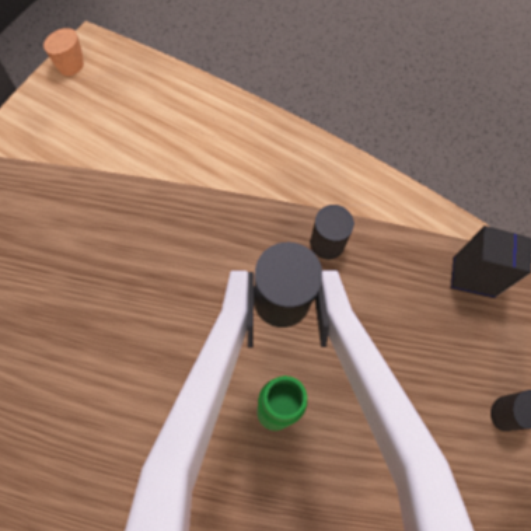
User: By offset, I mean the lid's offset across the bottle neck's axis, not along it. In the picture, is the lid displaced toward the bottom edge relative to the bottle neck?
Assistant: No
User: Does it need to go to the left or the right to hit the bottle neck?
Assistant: right
